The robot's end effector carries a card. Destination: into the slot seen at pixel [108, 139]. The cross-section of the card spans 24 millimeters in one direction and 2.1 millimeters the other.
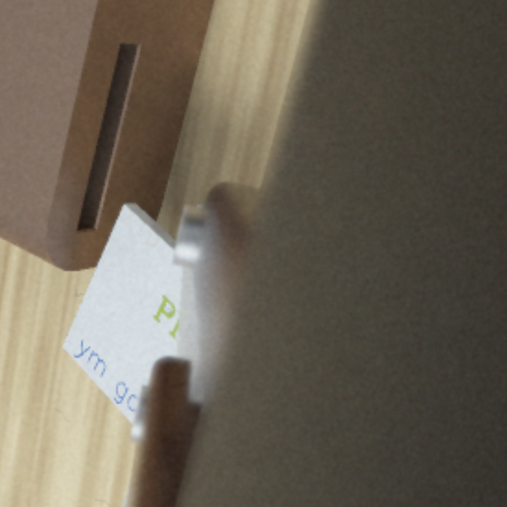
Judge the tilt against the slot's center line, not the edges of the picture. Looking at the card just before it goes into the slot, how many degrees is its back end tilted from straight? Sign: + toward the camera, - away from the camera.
+4°

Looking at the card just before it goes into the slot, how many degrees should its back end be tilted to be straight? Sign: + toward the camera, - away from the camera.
-4°

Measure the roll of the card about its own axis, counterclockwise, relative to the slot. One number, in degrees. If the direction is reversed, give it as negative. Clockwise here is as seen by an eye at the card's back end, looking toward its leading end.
2

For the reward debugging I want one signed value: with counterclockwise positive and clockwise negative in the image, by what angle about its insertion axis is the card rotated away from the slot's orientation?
2°

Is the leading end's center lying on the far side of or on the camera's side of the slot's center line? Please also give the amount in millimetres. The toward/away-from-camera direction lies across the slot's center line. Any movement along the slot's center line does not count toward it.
far side, 7.2 mm

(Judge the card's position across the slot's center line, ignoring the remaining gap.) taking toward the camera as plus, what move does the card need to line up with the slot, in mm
+7.2 mm

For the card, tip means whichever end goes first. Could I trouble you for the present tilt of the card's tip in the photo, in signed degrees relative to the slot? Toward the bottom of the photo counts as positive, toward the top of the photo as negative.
-15°

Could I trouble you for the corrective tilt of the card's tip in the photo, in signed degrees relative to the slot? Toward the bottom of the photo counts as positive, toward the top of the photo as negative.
+15°

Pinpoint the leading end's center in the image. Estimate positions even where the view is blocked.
(97, 276)

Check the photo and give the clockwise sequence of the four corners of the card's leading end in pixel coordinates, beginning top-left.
(123, 203), (134, 202), (73, 343), (62, 345)

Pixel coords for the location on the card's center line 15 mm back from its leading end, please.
(164, 344)

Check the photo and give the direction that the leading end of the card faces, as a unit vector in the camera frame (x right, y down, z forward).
[-0.64, -0.56, 0.53]

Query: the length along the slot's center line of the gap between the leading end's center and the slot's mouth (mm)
2.8 mm

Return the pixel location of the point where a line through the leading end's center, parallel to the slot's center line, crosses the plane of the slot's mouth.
(82, 268)
